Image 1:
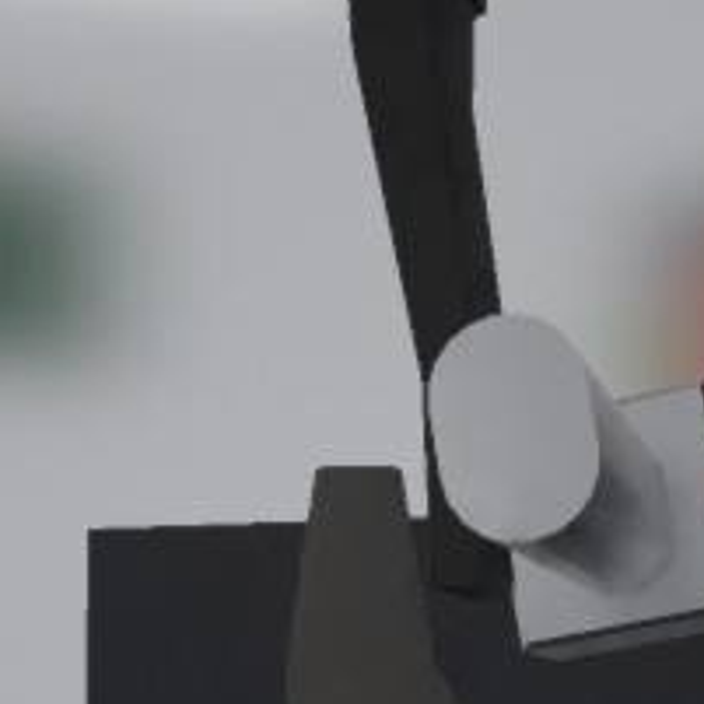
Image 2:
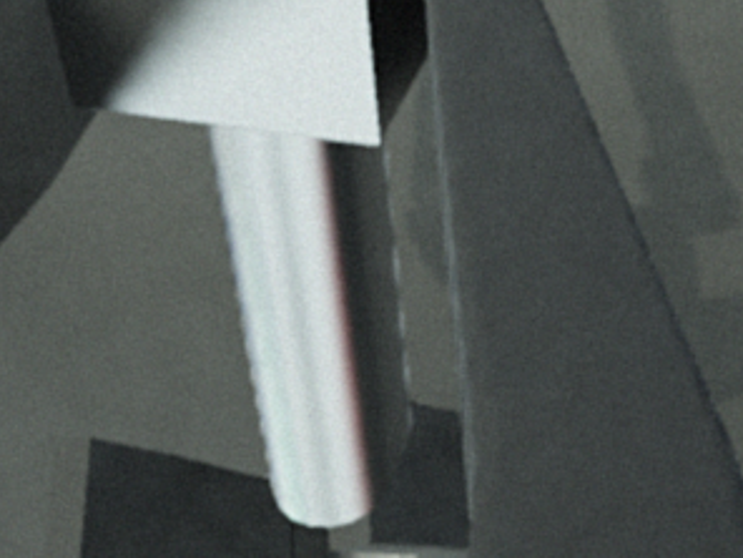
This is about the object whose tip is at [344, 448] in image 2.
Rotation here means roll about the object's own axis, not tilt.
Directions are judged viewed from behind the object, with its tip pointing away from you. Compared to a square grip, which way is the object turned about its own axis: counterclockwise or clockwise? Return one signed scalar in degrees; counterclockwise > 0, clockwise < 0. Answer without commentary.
-11
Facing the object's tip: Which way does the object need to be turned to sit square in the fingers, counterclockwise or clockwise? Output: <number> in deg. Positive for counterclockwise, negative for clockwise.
-11
